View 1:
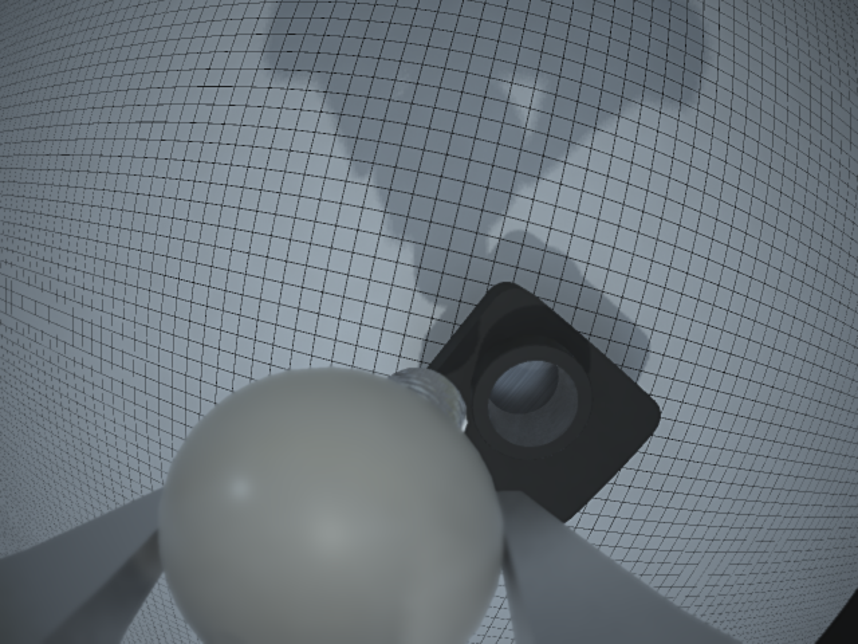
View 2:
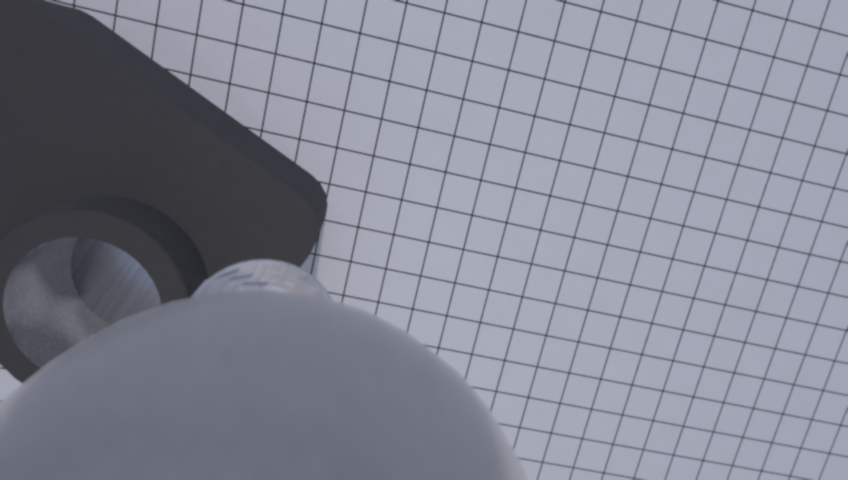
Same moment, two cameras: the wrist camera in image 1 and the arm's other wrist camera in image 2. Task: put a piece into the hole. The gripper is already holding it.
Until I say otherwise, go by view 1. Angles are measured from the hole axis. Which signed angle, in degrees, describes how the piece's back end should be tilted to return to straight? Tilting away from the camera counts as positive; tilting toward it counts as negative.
+3°

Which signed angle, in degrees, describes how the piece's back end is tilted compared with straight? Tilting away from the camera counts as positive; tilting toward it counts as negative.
-3°

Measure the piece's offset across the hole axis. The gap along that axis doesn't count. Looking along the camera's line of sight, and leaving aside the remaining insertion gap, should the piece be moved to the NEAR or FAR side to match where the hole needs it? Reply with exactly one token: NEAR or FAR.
FAR

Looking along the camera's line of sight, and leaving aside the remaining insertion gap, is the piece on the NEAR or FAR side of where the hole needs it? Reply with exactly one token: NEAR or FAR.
NEAR

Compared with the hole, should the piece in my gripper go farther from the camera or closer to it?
It should go farther from the camera.

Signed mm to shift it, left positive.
-31.7 mm

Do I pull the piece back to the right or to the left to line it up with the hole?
right

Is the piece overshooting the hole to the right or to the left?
left

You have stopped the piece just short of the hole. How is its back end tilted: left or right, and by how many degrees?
Left, 8°
